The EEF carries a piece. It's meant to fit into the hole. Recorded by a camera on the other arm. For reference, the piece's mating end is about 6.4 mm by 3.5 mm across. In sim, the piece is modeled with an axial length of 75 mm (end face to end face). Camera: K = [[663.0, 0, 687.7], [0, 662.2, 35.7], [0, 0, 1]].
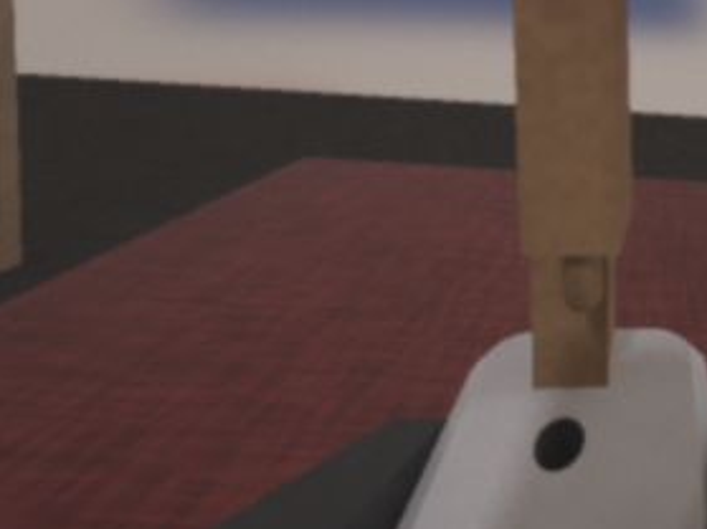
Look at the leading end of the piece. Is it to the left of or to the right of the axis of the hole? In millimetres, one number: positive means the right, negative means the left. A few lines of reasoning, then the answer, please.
Tip at (584, 297), hole at (559, 442)
Gap along the axis ≈ 15.5 mm
Pushed straight in, it lands at (585, 452)
Its miss has a component of 26.0 px to the right
Scale that way ≈ 10.5 px/mm
Offset = 26.0 / 10.5 = 2.5 mm
=> 2.5
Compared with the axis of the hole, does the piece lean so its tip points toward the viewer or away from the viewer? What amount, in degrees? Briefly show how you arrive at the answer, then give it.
If it were straight, the piece would be seen about 64° from end-on
It's seen about 65° from end-on
Its rear end leans 65 - 64 = 1° away from the viewer, so its tip points toward the viewer
=> toward, 1°
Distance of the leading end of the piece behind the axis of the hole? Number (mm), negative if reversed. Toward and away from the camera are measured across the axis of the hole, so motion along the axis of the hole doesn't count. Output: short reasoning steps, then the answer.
Tip at (584, 297), hole at (559, 442)
Gap along the axis ≈ 15.5 mm
Pushed straight in, it lands at (585, 452)
Its miss has a component of 12.6 px toward the viewer
Scale that way ≈ 7.08 px/mm
Offset = 12.6 / 7.08 = 1.8 mm
=> -1.8
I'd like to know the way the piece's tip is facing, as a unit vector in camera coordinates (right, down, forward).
[0.02, 1.00, 0.07]
